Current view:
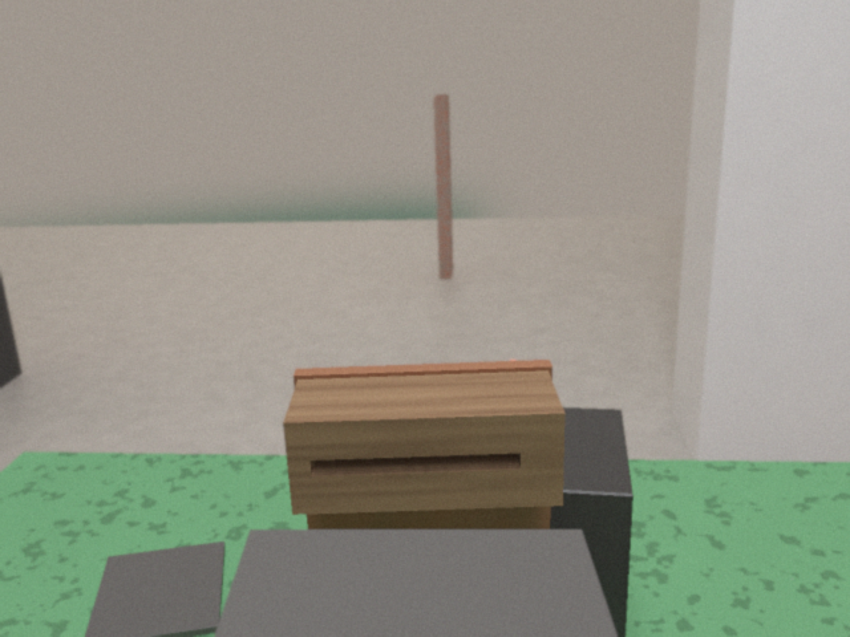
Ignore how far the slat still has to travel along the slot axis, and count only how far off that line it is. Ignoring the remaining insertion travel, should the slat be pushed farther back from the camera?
Yes.

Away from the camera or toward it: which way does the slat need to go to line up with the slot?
away

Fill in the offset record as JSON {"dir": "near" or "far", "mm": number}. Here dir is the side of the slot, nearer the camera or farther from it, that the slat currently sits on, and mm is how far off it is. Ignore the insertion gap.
{"dir": "near", "mm": 25.1}

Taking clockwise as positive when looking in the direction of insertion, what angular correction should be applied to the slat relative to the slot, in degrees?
-2°
